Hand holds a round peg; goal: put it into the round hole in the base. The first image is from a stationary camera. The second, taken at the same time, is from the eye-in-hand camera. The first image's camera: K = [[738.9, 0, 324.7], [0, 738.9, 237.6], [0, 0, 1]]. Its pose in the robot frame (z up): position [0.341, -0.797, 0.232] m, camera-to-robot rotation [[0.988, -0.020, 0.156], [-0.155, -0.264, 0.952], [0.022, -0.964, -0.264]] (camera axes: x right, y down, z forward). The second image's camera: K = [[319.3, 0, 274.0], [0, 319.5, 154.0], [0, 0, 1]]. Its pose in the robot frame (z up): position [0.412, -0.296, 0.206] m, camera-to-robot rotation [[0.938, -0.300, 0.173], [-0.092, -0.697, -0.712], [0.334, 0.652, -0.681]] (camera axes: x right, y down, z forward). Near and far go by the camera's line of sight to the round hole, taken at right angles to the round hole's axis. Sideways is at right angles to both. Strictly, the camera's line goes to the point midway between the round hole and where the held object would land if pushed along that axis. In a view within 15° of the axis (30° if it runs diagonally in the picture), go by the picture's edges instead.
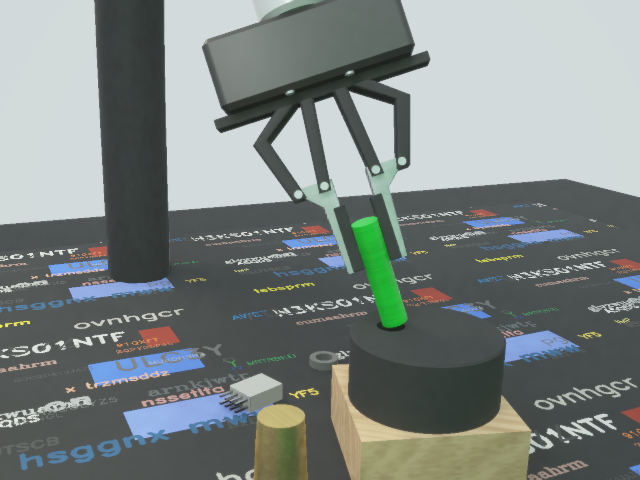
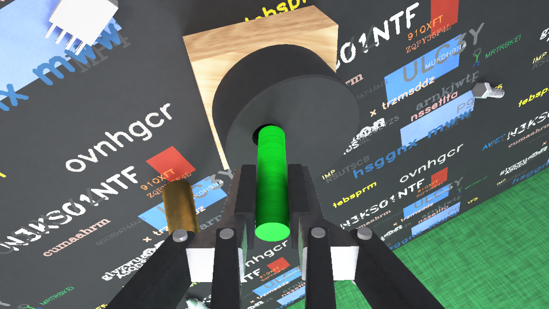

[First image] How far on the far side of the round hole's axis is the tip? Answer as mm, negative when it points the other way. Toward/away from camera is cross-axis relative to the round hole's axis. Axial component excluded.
1.4
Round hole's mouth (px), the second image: (266,135)
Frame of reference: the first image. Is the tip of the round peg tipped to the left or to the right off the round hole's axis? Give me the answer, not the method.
Right
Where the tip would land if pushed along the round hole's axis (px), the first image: (394,325)
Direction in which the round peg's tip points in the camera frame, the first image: [0.30, 0.91, 0.28]
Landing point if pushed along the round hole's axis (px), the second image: (270,133)
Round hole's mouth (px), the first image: (390,325)
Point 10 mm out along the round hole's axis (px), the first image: (391,309)
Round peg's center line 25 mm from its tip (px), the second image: (271,168)
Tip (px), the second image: (271,135)
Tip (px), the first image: (395,321)
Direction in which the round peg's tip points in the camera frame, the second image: [-0.01, -0.70, 0.71]
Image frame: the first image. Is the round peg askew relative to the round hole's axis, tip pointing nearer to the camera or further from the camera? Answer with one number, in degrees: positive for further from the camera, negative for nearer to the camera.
4.1
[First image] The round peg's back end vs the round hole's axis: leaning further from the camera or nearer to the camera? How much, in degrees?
4.1° nearer
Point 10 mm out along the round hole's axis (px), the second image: (271,146)
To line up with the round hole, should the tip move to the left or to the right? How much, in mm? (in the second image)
2.6 mm left
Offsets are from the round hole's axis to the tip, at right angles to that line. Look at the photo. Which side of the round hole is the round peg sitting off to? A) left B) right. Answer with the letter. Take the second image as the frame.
B
